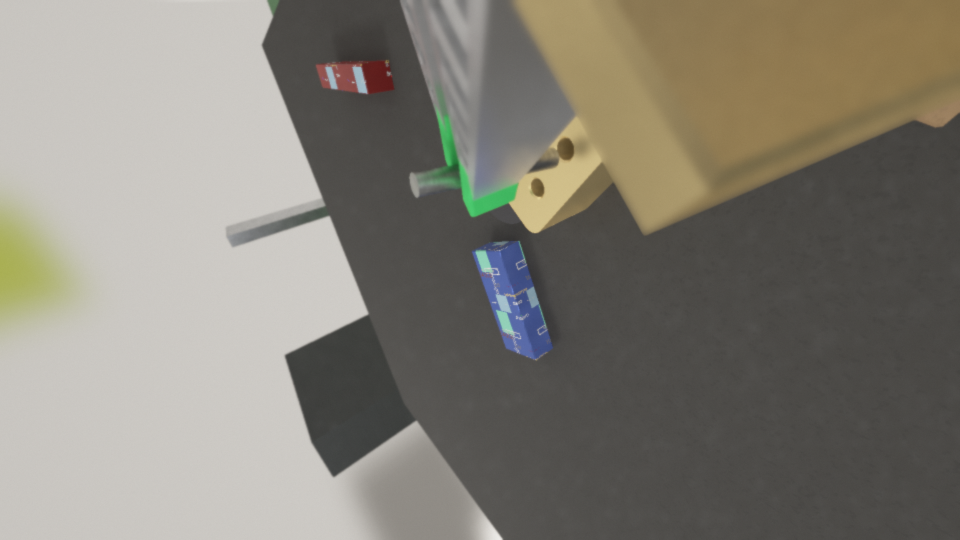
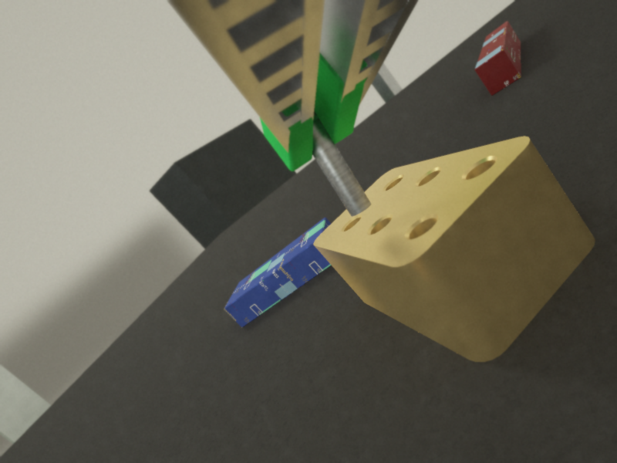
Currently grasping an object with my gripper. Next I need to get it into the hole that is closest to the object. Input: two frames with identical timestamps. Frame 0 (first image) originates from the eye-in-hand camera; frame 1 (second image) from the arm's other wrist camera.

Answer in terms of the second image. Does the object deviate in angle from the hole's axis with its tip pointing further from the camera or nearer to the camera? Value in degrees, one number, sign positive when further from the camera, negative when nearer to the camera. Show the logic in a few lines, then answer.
If it were straight, the object would be seen about 75° from end-on
It's seen about 79° from end-on
Its back end leans 79 - 75 = 4° further from the camera, so its tip points nearer to the camera
=> -4

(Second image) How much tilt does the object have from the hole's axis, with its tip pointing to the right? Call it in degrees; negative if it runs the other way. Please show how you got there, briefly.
Tip at (361, 209)
20 mm back along its center line: (326, 154)
If it were straight, that would be at (319, 159)
The difference has a component of 8.5 px to the right
At about 3.4 px/mm, that's 8.5 / 3.4 = 2.5 mm
Its back end leans asin(2.5 / 20) = 7° that way, so its tip points to the left
=> -7

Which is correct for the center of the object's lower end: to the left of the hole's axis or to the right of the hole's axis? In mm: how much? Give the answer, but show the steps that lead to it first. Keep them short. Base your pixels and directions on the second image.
Tip at (361, 209), hole at (379, 224)
Gap along the axis ≈ 7.6 mm
Pushed straight in, it lands at (376, 228)
Its miss has a component of 5.0 px to the left
Scale that way ≈ 3.23 px/mm
Offset = 5.0 / 3.23 = 1.5 mm
=> 1.5 mm left

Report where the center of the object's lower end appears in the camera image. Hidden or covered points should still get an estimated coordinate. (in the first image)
(552, 158)

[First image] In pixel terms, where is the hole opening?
(564, 149)

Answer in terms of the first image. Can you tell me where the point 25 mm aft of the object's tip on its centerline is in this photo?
(493, 169)

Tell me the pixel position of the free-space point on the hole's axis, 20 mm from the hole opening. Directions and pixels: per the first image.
(524, 163)

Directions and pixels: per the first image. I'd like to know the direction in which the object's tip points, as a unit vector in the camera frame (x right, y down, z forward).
[0.86, -0.29, 0.41]

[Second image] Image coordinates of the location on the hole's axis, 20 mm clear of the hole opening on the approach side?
(339, 175)

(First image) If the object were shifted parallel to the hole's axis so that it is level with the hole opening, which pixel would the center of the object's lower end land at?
(566, 153)
